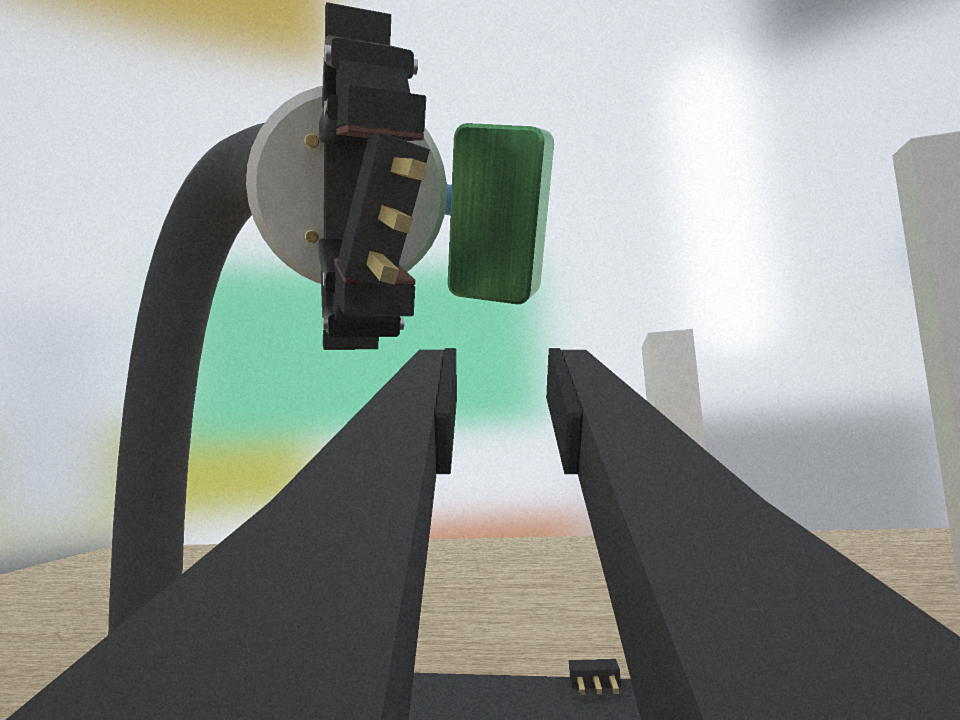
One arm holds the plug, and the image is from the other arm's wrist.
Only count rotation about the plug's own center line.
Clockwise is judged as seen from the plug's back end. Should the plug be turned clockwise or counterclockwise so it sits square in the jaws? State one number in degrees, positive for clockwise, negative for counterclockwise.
12.6
